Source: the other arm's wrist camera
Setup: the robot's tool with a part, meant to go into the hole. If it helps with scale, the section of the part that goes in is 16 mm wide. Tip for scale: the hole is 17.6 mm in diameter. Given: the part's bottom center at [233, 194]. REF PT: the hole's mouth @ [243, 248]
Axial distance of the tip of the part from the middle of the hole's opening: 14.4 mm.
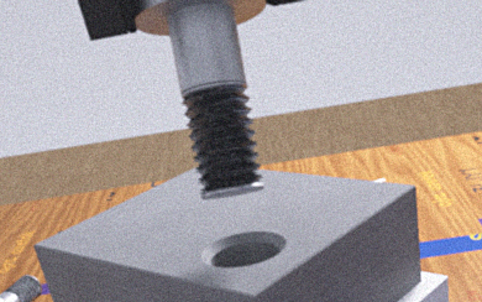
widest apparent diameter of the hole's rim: 70 px
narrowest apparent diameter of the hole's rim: 27 px
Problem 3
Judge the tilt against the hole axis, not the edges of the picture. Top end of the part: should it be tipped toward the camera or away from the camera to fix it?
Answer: toward
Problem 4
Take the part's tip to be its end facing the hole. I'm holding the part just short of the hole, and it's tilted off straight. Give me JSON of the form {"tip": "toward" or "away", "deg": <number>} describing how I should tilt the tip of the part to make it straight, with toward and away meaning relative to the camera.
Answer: {"tip": "away", "deg": 22}
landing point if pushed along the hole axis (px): [244, 250]
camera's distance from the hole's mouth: 19.0 cm
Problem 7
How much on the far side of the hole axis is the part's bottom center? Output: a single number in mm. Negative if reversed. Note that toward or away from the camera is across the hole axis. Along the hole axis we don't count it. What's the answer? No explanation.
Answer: -1.2
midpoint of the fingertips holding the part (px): [202, 17]
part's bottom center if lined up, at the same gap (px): [232, 192]
